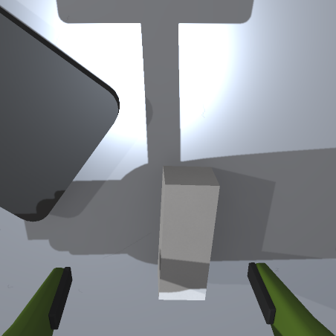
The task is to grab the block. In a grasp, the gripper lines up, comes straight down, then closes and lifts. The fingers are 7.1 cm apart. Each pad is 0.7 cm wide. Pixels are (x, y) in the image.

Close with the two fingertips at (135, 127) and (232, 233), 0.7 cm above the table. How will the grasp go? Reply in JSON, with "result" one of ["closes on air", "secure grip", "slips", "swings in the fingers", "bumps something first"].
{"result": "slips"}
